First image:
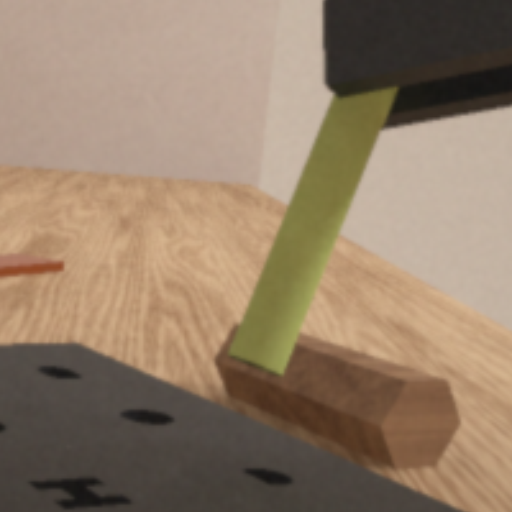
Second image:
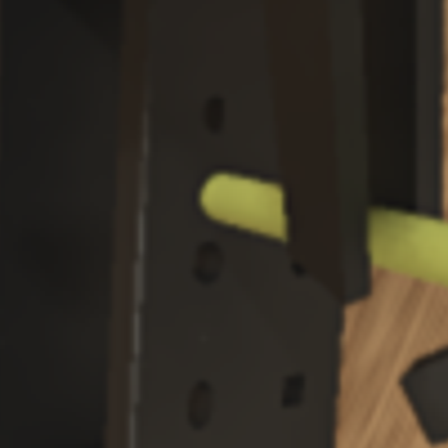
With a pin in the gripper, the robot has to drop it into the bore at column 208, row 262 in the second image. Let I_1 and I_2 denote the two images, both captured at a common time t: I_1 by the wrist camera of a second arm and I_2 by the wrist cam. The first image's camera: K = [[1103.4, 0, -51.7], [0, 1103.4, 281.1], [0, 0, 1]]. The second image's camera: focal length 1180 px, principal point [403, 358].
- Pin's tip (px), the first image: [254, 365]
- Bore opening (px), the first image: [147, 416]
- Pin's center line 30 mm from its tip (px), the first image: [351, 126]
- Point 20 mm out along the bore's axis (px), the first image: [163, 254]
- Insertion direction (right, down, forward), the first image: [-0.07, 0.99, 0.15]
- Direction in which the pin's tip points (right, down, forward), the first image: [-0.39, 0.92, -0.05]
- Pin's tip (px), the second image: [223, 197]
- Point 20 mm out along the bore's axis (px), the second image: [308, 277]
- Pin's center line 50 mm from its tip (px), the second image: [415, 246]
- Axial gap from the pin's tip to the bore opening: 9 mm
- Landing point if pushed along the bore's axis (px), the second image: [179, 193]
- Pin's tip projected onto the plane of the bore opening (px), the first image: [246, 439]
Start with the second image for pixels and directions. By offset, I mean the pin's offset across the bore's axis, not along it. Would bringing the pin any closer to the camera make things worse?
Yes
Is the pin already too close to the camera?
Yes
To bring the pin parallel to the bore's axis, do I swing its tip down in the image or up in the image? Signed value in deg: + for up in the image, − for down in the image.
-4
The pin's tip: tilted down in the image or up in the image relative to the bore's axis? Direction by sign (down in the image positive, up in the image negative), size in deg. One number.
-4
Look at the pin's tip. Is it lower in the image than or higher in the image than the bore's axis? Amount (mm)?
Higher, 10 mm
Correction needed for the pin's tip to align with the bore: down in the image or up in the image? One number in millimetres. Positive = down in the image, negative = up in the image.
10
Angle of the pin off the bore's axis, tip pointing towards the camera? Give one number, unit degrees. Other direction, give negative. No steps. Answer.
-22
